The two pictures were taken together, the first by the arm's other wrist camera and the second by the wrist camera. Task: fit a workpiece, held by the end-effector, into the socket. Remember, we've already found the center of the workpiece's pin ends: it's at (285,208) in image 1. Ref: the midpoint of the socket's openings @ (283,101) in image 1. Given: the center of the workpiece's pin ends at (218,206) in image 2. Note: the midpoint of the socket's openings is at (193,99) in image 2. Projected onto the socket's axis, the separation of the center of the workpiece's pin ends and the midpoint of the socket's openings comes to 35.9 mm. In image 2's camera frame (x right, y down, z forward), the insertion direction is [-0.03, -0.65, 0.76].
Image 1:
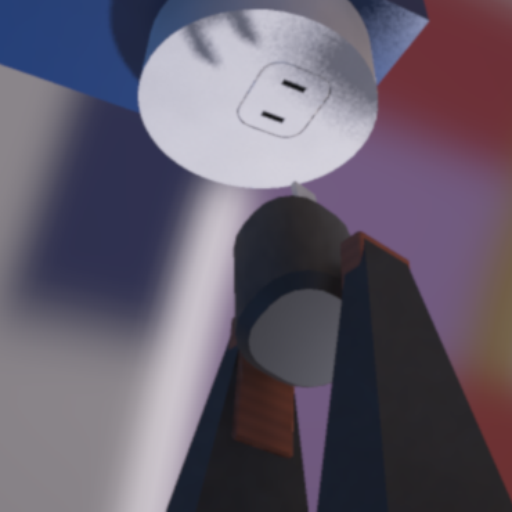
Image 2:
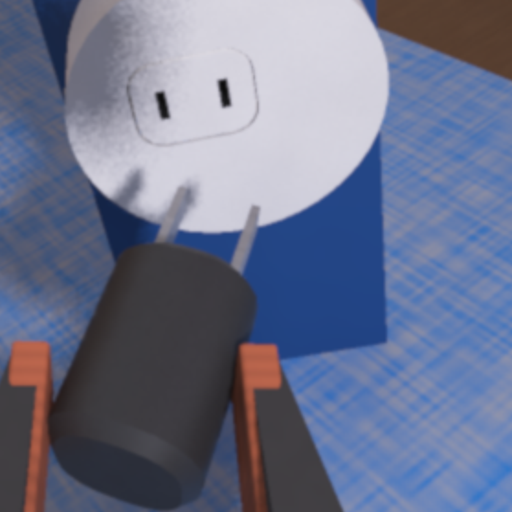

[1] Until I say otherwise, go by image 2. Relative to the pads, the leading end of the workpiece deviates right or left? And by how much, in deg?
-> right, 19°

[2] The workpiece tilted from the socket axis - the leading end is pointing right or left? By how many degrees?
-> right, 23°

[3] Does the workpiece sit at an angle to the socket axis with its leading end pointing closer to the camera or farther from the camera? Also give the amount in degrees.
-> closer, 8°

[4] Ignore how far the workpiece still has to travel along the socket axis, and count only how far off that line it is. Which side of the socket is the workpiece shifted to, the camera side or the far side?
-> The camera side, 1.4 mm.

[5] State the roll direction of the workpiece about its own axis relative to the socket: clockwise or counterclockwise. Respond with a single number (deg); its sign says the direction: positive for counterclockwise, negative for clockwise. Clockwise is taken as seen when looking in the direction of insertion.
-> -13
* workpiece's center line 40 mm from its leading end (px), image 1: (303,306)
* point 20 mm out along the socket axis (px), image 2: (202,158)
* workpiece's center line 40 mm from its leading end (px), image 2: (140,412)
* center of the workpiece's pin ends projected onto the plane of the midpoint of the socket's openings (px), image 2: (199,92)
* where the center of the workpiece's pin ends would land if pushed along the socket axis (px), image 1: (285,107)
